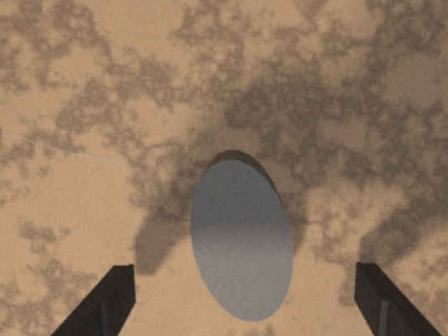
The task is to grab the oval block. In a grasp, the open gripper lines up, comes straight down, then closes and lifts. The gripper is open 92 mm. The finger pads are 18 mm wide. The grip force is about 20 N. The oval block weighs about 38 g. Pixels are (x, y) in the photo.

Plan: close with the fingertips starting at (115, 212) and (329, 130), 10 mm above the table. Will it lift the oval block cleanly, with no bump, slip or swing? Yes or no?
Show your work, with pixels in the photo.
Way in: clear.
The fingers overlap it by 12 mm from their tips.
Width at the pads: 30 mm
Once gripped, the pads press on it about 20° from head-on.
Weight: about 38 g
Center of mass: (242, 231), 26 mm horizontally from the middle of where it's gripped
The pads can hold that.
Answer: Yes
